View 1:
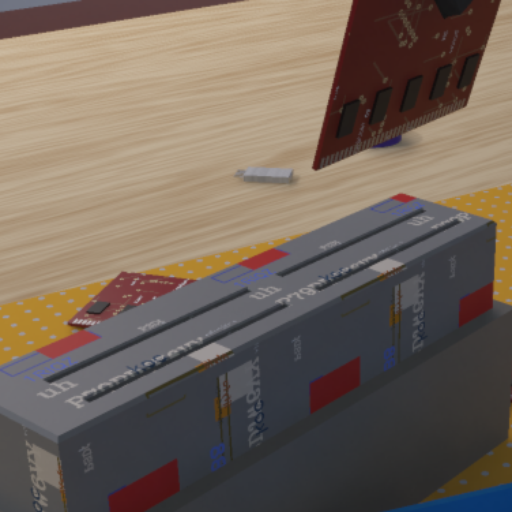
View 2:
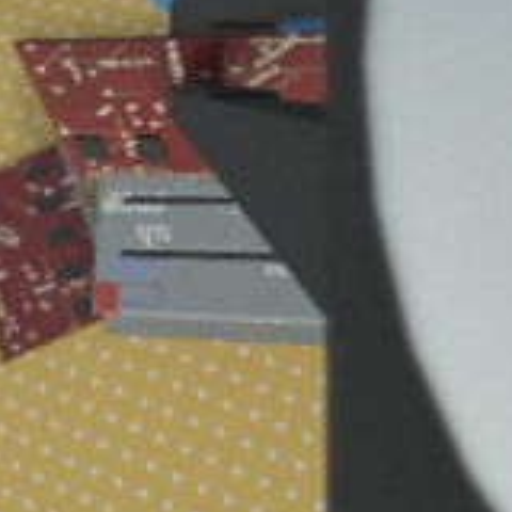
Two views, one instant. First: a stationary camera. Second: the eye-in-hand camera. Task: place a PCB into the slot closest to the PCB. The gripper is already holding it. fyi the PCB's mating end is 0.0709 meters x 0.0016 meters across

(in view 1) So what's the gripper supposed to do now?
Swing the PCB's tail end 14° to the left and 14° away from the viewer, pivoting on its leading end. Then slide it straight in.
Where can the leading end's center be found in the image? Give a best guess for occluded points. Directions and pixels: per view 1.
(393, 136)
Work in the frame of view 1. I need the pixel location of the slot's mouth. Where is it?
(393, 251)
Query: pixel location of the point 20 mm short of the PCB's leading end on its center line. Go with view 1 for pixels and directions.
(410, 78)
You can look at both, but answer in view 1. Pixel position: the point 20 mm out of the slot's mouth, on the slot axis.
(394, 191)
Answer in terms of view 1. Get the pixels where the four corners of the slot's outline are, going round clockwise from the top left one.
(316, 286), (456, 219), (461, 221), (322, 288)
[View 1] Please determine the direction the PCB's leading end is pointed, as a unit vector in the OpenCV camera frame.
[-0.27, 0.71, 0.65]
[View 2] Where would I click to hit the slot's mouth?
(247, 199)
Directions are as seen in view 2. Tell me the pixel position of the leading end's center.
(224, 177)
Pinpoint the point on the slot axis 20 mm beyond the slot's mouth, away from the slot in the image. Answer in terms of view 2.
(235, 188)
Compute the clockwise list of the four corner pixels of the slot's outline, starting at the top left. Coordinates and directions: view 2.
(125, 195), (378, 196), (379, 204), (125, 202)
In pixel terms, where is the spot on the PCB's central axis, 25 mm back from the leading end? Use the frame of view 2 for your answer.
(210, 121)
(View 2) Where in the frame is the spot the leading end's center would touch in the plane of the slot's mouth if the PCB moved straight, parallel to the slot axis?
(247, 200)
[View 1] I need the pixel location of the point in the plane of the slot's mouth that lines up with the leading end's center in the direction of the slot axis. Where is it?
(393, 251)
